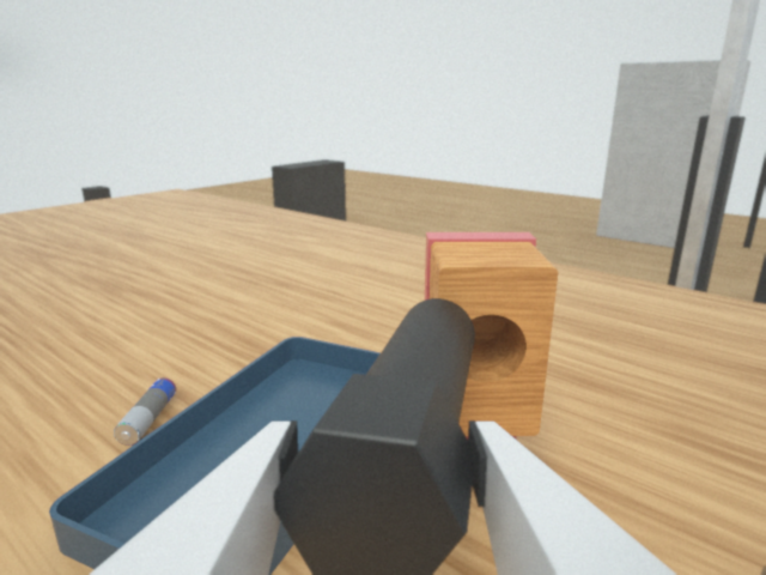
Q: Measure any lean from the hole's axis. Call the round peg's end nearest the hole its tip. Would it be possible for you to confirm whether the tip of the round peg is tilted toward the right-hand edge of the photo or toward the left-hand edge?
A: It is tilted toward the right-hand edge.

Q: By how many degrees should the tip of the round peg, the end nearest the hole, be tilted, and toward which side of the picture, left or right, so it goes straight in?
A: 10° to the left

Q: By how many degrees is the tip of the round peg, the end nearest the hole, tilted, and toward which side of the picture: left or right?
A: 10° to the right

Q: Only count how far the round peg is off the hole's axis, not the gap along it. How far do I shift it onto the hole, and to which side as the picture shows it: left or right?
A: 17.7 mm to the right

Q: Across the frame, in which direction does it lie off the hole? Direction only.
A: left

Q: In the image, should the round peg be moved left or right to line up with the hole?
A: Right

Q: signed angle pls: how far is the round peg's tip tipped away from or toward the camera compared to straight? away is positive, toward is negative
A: +11°

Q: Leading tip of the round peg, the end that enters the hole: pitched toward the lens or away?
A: Away

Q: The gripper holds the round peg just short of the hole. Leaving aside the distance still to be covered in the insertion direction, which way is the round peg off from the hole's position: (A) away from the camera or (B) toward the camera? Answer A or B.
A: B

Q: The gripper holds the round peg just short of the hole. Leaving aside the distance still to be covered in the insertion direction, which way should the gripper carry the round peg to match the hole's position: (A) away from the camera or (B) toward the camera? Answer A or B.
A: A
